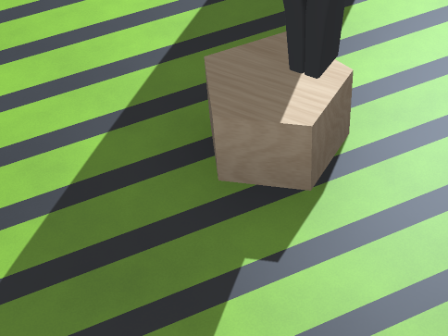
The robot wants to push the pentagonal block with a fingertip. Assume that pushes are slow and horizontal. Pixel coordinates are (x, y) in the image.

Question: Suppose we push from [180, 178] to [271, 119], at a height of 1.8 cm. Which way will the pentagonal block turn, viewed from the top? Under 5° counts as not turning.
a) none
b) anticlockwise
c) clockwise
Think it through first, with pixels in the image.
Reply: In the image, it goes mostly right.
The center of mass is at [274, 111]. Projected to the push's height, it's at [274, 116].
The push's line passes through the center of mass.
Pushing right, through the center of mass, slides it with almost no turn.
Answer: a
